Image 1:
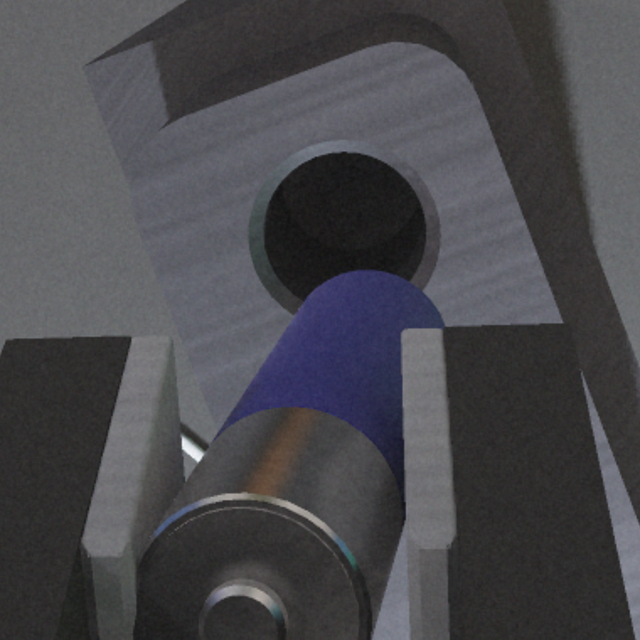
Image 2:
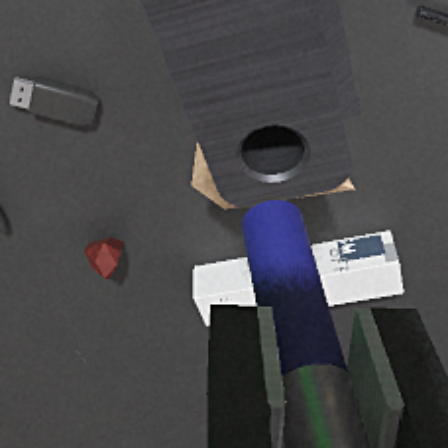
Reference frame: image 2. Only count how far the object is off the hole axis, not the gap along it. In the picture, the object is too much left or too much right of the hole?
Too much left
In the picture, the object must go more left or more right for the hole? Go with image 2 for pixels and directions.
More right
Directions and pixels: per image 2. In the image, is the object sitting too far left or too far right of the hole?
Left
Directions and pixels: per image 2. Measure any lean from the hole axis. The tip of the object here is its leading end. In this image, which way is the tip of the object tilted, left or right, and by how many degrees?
Left, 6 degrees
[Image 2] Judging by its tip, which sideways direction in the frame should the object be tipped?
Right
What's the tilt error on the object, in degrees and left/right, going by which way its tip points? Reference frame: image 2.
6° left
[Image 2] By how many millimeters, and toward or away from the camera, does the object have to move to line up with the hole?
3 mm away from the camera.
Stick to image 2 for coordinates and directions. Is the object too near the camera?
Yes
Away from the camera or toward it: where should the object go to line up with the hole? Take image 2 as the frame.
Away from it
